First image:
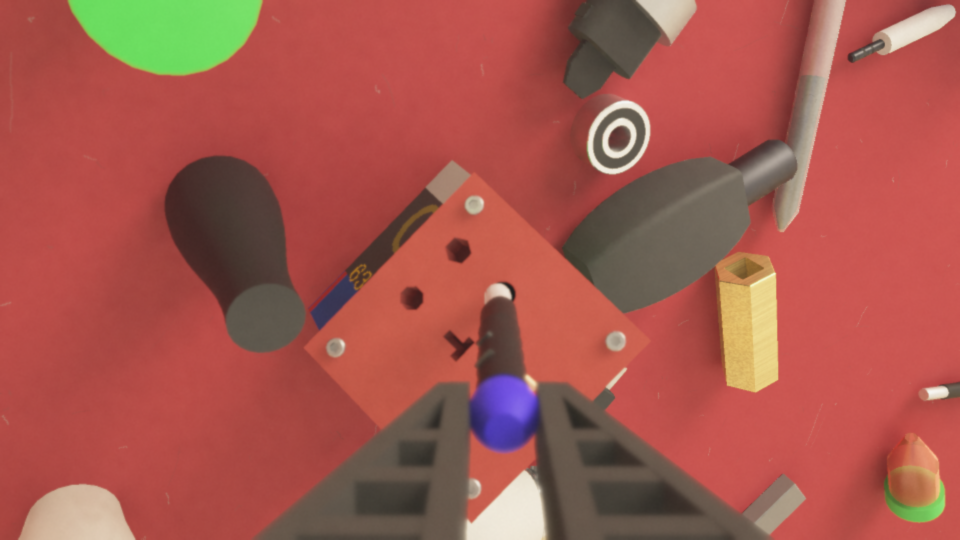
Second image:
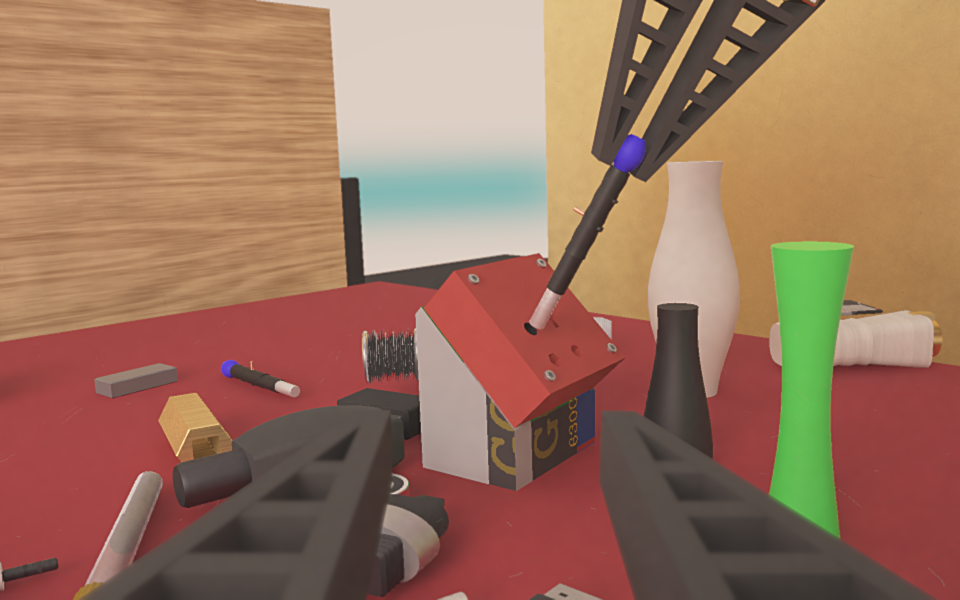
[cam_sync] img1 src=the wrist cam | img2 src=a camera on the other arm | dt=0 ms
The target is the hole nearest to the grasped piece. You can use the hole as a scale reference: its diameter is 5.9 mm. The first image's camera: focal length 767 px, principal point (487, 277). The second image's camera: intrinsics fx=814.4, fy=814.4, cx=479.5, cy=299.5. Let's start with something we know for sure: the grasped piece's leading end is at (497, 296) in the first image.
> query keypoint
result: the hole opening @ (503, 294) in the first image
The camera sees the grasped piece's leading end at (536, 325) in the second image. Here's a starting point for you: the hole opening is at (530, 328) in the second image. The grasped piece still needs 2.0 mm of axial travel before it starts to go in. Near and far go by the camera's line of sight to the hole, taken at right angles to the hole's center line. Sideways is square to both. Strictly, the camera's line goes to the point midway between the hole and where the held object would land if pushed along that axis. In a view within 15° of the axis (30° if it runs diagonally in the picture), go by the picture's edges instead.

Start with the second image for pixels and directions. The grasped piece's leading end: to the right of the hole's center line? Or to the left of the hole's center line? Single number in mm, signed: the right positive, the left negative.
+0.7
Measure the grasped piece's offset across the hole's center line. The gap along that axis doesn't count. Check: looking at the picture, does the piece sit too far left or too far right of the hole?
Too far right
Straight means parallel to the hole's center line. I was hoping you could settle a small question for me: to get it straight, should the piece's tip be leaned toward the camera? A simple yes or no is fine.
No
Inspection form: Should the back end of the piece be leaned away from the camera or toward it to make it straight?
The back end should be leaned 12° toward the camera.
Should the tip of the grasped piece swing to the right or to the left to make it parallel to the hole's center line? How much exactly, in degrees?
left, 14°
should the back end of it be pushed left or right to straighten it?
right
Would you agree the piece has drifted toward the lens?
No
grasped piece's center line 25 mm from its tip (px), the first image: (499, 327)
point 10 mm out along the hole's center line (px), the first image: (498, 290)
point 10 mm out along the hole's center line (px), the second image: (547, 311)
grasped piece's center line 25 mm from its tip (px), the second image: (569, 264)
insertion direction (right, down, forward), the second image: [-0.55, 0.64, 0.54]
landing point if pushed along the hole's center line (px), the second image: (532, 329)
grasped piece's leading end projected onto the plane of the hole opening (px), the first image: (498, 296)
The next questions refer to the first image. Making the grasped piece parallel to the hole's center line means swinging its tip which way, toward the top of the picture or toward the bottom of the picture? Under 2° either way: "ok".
down
